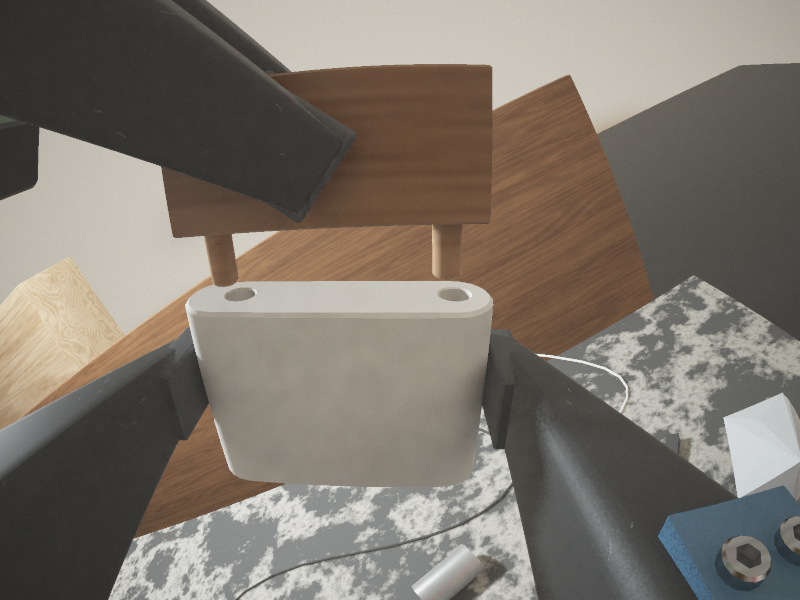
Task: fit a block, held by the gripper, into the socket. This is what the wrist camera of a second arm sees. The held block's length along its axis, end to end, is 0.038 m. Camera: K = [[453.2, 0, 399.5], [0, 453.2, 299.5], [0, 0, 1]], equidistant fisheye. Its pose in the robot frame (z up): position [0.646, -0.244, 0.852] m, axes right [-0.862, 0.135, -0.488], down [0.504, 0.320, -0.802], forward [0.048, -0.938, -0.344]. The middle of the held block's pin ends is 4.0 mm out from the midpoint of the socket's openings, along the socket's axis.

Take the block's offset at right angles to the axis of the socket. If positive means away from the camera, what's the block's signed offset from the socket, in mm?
-1.7 mm

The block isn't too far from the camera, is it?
No, it isn't.

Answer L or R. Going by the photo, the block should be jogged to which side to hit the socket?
R

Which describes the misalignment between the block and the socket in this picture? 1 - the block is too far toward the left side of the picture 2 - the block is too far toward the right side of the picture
1

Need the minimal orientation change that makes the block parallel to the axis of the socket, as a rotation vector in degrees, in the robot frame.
[0, -2, 0]

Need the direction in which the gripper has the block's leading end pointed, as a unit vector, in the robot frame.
[0.45, -0.11, -0.89]

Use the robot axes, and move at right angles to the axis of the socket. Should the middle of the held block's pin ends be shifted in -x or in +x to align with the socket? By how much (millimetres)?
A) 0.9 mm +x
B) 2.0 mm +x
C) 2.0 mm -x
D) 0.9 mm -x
C

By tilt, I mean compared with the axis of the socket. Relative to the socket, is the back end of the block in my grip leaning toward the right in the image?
No

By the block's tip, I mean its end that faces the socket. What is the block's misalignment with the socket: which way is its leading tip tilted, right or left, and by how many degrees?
Right, 2 degrees

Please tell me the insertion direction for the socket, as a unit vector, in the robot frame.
[0.48, -0.11, -0.87]

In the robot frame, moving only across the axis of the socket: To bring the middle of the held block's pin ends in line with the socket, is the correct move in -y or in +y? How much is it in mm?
-y, 1.7 mm

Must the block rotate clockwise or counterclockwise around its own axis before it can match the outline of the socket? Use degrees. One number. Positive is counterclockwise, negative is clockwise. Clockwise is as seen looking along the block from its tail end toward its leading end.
0
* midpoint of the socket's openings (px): (344, 293)
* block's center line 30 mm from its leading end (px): (319, 118)
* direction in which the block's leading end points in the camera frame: [0.03, 0.90, 0.43]
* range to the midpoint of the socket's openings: 9.0 cm
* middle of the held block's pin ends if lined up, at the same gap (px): (343, 274)
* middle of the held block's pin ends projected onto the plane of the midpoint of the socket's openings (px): (333, 298)
